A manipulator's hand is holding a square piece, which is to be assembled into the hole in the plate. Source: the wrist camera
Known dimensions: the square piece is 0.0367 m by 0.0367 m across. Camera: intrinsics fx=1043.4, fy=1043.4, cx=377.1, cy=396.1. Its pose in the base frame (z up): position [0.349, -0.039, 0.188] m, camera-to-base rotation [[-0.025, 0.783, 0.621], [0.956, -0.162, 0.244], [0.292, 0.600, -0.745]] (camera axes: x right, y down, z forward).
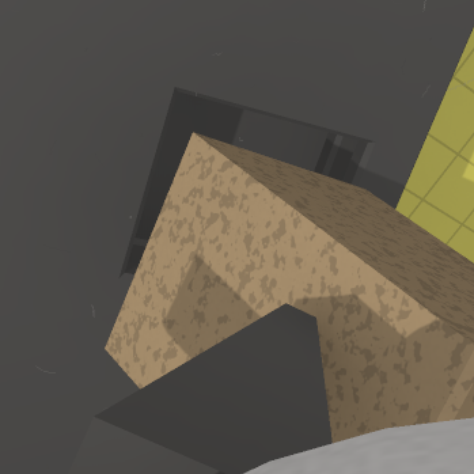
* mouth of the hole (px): [246, 210]
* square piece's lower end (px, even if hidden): [237, 262]
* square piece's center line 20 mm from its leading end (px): [303, 319]
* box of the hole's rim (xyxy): [125, 93, 369, 308]
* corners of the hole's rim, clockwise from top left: [178, 93], [369, 145], [303, 308], [125, 275]
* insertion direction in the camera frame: [-0.29, -0.60, 0.74]
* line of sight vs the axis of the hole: 29.8°
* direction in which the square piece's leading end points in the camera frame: [-0.59, -0.52, 0.61]
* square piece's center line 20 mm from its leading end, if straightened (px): [262, 328]
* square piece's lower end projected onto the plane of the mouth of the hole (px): [209, 189]
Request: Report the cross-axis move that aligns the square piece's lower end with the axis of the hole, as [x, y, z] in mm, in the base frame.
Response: [5.2, 6.6, 0.0]
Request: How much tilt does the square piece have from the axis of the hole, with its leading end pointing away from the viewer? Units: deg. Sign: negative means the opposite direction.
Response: -6.4
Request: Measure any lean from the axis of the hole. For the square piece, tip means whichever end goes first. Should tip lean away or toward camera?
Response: away
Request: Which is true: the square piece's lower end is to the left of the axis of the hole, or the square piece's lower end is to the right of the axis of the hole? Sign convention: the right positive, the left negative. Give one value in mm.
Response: -4.9
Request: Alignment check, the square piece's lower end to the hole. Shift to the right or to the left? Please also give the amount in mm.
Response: 4.9 mm right
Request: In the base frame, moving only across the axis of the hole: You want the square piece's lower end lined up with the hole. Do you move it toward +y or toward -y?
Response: +y
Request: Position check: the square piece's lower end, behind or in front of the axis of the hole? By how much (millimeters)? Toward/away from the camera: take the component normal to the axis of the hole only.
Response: 6.8 mm in front
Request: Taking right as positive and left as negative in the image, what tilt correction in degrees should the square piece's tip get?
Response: 18.5°
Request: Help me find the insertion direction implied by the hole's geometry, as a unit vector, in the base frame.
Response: [0.00, 0.00, -1.00]
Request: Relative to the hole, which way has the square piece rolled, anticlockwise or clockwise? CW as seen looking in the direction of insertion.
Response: clockwise
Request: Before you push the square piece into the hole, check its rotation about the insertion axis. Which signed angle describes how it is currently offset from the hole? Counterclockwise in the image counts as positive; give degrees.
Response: -9.0°
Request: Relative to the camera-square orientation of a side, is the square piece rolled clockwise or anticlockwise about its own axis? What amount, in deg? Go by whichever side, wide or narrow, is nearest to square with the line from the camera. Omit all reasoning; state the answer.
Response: 22.1° anticlockwise
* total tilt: 19.5°
